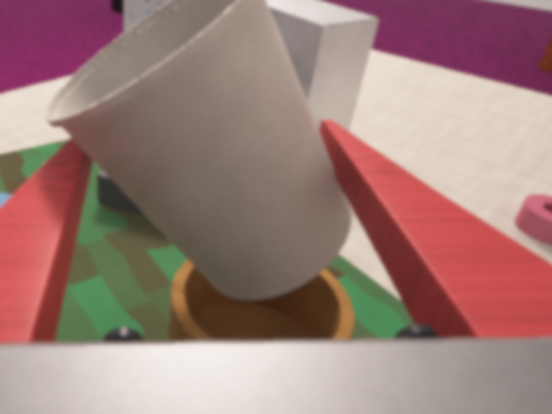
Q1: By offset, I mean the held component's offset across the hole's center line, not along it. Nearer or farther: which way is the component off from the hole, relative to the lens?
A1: Farther

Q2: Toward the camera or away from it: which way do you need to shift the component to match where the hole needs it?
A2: Toward

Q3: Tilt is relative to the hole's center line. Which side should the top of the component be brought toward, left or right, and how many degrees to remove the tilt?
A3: Right, 34°
